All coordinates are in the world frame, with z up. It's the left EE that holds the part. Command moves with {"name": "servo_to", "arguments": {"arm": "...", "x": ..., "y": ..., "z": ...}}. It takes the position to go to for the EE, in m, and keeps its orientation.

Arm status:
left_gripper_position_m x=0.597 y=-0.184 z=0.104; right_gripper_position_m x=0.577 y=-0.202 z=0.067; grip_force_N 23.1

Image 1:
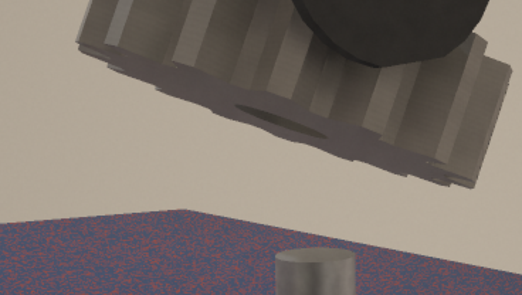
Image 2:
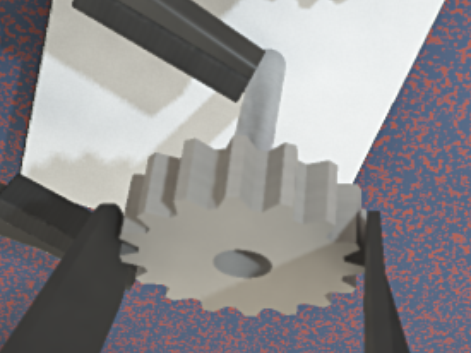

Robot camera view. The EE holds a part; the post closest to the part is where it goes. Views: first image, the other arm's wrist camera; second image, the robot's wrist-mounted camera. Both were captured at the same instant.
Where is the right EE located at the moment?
x=0.577 y=-0.202 z=0.067
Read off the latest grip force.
23.1 N
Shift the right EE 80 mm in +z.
{"name": "servo_to", "arguments": {"arm": "right", "x": 0.577, "y": -0.202, "z": 0.147}}
